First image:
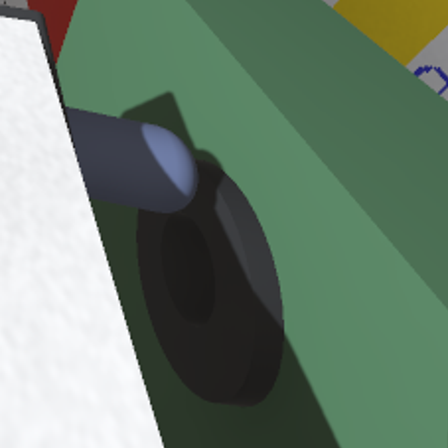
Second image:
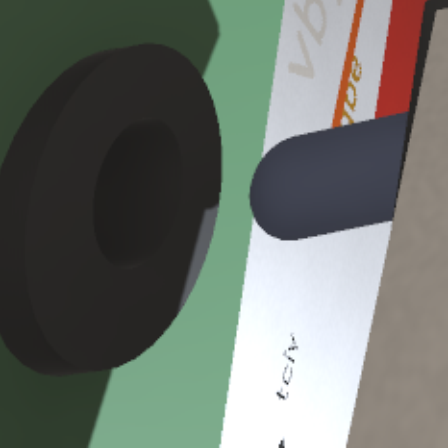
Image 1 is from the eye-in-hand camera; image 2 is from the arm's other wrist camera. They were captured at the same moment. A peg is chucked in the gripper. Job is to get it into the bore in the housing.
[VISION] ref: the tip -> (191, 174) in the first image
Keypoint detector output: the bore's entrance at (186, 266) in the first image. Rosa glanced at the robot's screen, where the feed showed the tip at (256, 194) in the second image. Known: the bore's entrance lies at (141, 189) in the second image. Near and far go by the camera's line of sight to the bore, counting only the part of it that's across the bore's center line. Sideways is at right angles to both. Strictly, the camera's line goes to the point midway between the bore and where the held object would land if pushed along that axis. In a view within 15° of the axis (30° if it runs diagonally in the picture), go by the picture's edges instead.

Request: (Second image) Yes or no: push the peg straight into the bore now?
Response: No. Swing the peg's back end 3° down in the image, pivoting on its tip. Move the peg 1 mm up in the image and 10 mm closer to the camera. Then guide it straight in.
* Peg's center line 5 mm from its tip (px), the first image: (141, 164)
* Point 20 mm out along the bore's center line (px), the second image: (414, 146)
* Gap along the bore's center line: 3 mm
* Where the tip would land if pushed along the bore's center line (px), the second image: (225, 199)
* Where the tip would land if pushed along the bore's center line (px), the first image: (217, 178)
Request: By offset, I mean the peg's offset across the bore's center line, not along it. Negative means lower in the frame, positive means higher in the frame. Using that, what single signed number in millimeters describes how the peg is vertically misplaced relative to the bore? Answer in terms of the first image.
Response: +8 mm
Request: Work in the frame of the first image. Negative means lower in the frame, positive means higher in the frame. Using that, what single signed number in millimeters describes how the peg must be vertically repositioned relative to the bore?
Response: -8 mm
